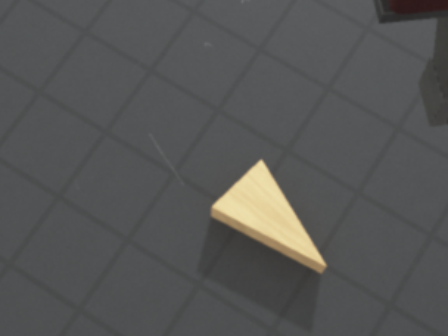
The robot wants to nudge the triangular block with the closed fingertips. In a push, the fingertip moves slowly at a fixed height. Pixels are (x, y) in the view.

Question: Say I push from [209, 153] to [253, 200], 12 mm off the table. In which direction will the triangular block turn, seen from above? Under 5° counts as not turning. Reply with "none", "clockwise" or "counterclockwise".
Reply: none
